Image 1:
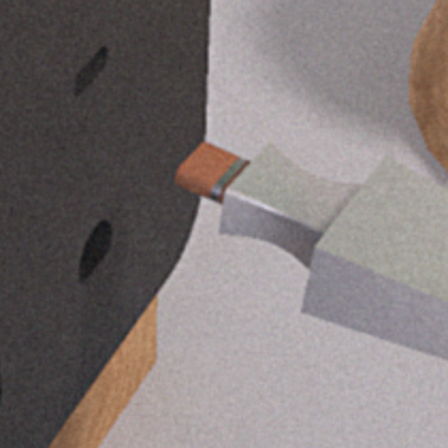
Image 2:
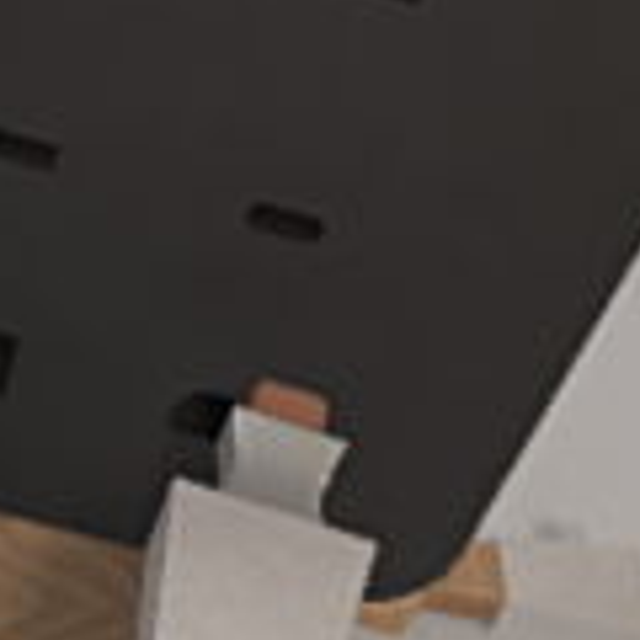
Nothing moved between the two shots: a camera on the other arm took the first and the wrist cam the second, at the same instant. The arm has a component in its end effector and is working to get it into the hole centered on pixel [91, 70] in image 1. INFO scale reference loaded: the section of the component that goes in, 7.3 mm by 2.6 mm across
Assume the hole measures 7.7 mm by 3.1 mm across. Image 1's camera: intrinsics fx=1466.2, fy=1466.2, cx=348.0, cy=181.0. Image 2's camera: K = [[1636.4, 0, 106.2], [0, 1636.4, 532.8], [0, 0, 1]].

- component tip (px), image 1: [190, 162]
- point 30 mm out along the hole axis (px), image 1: [356, 147]
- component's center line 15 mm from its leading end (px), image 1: [308, 215]
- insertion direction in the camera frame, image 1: [-0.94, -0.28, 0.22]
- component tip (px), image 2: [290, 398]
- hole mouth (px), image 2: [285, 223]
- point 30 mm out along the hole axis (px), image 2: [273, 427]
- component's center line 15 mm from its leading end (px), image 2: [267, 510]
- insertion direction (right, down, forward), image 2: [0.11, -0.69, 0.72]
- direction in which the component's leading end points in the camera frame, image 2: [0.21, -0.72, 0.66]
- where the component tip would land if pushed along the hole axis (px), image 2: [293, 338]
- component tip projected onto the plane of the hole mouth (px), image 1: [114, 139]
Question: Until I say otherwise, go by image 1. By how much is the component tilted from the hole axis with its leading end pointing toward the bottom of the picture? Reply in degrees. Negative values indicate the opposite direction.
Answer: -7.2
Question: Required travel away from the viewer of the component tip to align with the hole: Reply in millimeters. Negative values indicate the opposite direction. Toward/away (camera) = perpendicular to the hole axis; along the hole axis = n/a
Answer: -11.8
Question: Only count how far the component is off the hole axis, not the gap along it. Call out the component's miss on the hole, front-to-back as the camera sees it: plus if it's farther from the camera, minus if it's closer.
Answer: +11.8 mm
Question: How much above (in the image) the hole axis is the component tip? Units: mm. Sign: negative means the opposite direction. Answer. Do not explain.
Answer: -6.5
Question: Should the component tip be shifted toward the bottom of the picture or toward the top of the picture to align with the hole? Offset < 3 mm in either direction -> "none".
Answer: up
